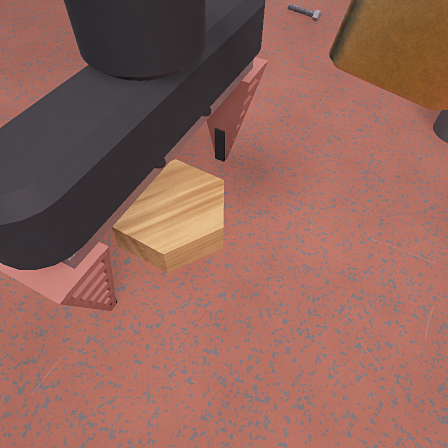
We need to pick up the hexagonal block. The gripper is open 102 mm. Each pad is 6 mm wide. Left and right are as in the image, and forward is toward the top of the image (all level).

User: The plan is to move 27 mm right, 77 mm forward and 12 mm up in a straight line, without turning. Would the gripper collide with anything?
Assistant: Yes
